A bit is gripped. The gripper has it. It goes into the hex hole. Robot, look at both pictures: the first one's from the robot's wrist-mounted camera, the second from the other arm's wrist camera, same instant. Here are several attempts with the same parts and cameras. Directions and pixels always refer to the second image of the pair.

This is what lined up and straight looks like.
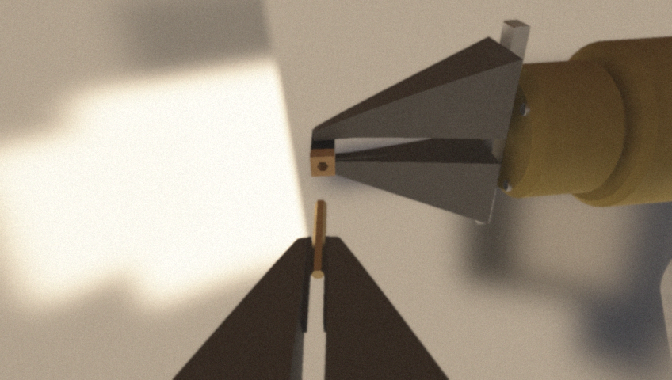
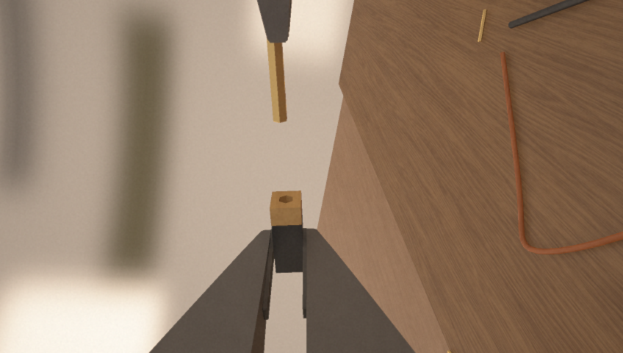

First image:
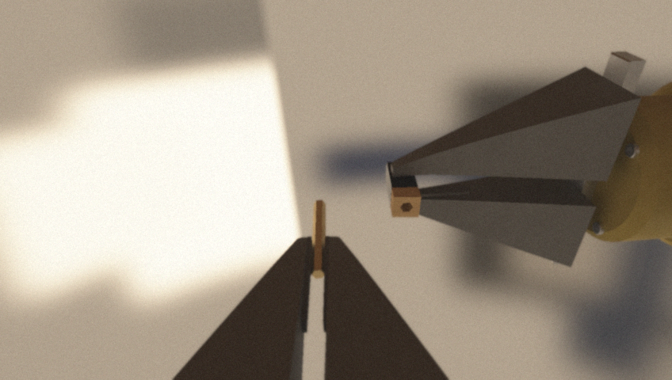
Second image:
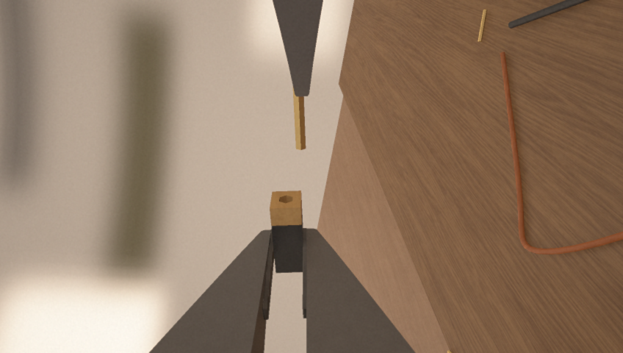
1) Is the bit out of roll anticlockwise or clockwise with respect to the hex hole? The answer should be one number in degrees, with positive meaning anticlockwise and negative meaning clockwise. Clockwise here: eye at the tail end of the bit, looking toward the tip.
1
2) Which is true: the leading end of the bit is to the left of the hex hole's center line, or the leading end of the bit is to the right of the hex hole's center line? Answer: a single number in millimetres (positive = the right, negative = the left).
5.7
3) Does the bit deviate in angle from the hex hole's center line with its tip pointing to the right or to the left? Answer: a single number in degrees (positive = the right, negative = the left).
0
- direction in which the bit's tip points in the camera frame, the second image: [0.02, 0.87, 0.49]

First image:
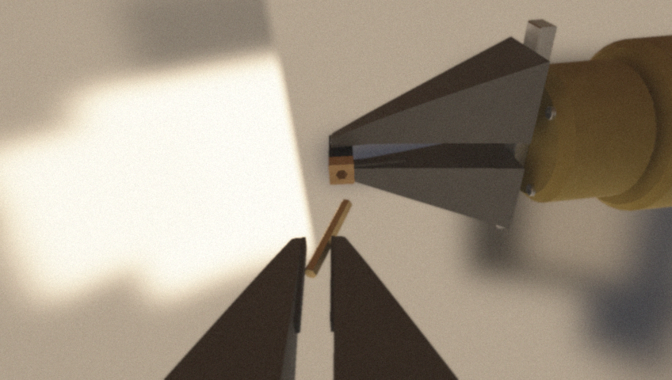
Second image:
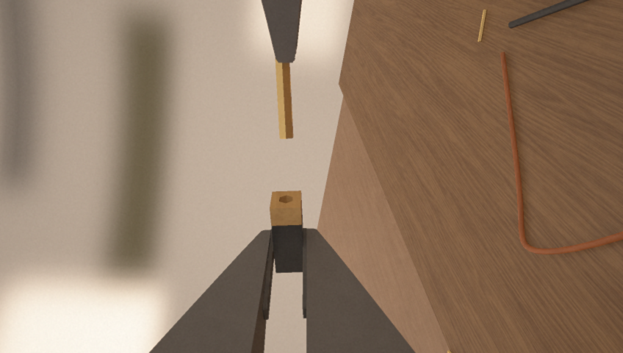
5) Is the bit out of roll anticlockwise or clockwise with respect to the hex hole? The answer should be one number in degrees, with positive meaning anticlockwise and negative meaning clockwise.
-1
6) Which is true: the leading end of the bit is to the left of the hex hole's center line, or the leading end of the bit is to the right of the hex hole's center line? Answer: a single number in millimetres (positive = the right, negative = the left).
1.3
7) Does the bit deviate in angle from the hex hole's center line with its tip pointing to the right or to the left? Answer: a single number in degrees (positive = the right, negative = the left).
-1
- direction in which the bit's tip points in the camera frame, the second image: [0.04, 0.99, 0.15]

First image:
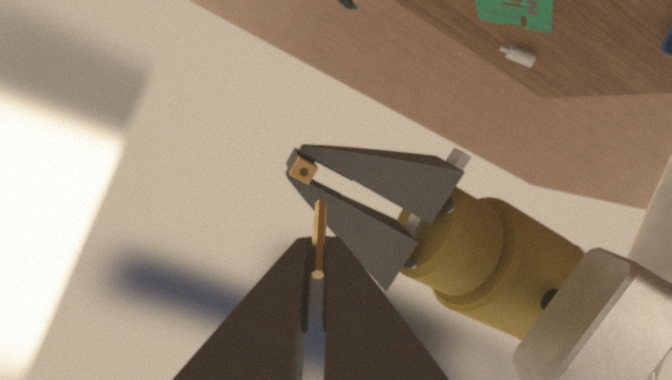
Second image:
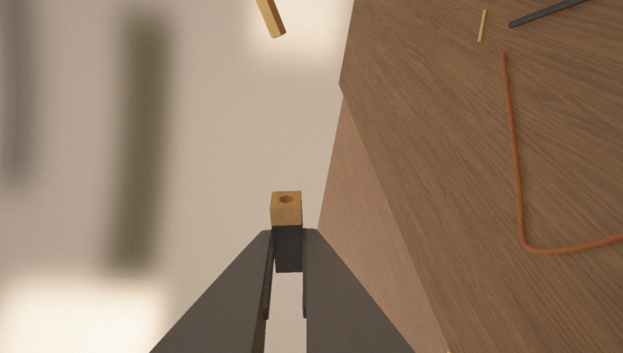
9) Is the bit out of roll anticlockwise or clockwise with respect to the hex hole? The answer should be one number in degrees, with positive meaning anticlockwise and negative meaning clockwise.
18
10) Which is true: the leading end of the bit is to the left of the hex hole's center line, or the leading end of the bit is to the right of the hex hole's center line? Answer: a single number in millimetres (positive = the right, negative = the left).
1.2
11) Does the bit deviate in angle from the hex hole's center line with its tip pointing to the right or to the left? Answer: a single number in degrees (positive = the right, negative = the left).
20
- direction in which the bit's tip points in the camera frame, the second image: [0.36, 0.82, 0.44]

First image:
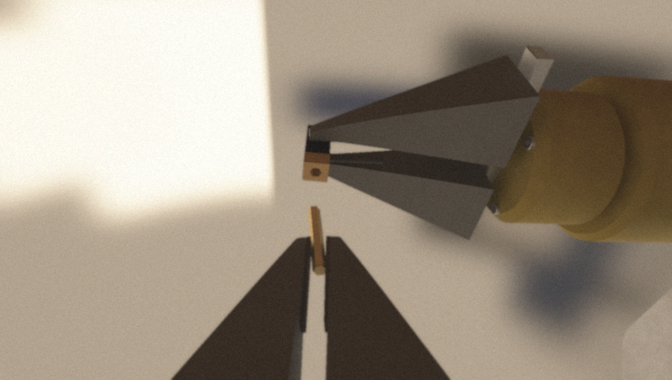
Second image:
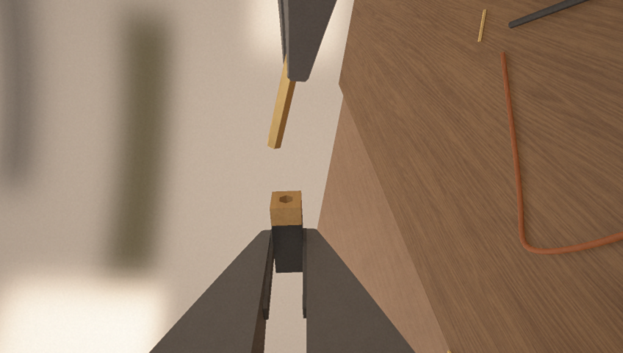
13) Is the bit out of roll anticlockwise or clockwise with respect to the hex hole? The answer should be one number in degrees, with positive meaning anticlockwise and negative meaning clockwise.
9
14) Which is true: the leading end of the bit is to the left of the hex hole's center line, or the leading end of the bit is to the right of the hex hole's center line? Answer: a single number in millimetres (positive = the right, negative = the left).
-2.3
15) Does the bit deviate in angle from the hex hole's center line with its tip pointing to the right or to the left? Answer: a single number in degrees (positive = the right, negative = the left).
-15
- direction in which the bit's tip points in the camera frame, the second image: [-0.25, 0.81, 0.52]
